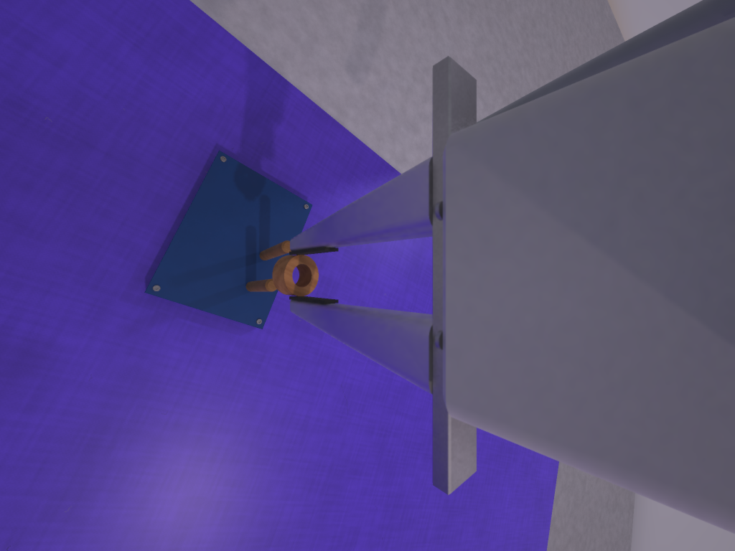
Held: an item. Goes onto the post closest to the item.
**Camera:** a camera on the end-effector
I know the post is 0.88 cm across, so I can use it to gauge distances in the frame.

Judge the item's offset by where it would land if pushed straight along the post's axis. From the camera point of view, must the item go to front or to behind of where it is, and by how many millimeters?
To behind, 1.4 mm
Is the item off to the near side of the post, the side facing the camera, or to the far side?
near
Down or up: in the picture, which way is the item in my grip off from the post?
up
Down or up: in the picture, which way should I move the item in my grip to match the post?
down
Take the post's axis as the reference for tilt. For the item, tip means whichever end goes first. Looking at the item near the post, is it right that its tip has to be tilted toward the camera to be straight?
No
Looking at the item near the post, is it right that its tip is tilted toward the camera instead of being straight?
Yes
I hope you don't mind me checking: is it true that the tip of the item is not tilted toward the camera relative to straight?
No
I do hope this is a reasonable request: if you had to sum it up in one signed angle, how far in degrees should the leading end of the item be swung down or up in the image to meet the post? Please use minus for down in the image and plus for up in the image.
-5°
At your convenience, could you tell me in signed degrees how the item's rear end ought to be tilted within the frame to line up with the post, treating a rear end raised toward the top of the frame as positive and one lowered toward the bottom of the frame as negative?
+5°
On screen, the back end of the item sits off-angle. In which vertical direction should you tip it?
Up
